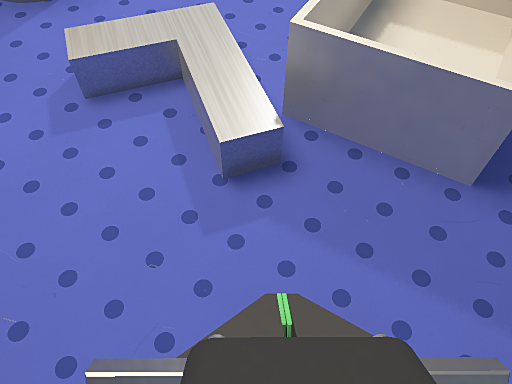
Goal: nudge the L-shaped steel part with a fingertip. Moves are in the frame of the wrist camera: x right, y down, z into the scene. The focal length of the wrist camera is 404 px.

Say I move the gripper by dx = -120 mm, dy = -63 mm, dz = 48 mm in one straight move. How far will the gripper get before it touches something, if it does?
All the way
